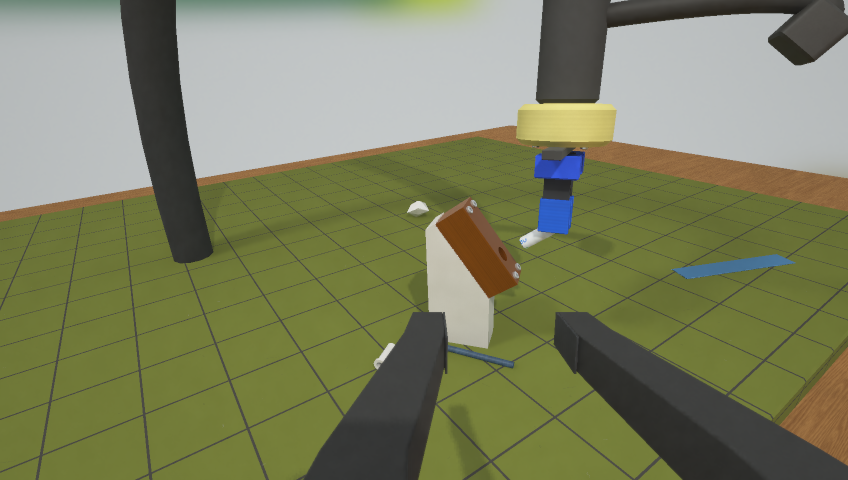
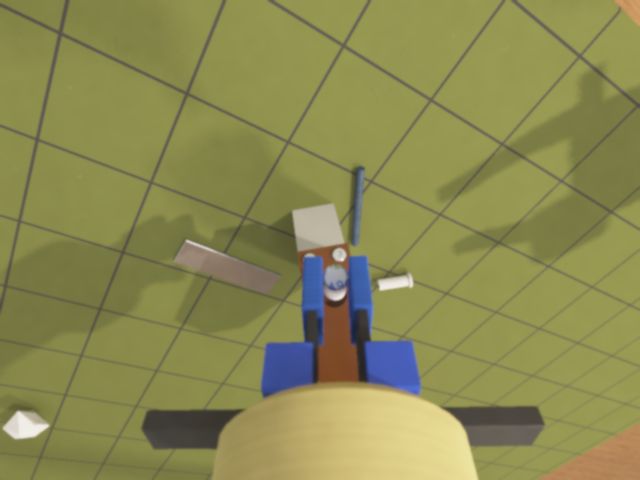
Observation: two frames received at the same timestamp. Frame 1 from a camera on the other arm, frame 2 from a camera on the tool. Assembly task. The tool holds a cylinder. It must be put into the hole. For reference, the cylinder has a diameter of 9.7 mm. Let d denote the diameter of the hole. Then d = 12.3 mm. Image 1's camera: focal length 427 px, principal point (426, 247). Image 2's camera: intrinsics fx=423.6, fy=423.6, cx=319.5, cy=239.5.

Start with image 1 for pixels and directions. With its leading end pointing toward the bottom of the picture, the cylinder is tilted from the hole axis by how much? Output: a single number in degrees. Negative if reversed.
0
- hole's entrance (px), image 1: (502, 253)
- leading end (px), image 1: (522, 243)
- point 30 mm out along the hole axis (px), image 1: (535, 236)
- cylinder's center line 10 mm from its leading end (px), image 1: (533, 237)
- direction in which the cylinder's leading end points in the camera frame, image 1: [-0.75, 0.45, 0.48]
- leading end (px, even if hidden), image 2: (334, 289)
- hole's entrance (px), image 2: (334, 294)
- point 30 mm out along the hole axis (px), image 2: (335, 285)
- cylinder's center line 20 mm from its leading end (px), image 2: (335, 282)
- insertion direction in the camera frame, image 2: [0.02, 0.25, 0.97]
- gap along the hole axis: 18.3 mm
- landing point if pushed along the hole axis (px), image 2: (334, 294)
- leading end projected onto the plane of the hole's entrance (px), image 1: (502, 254)
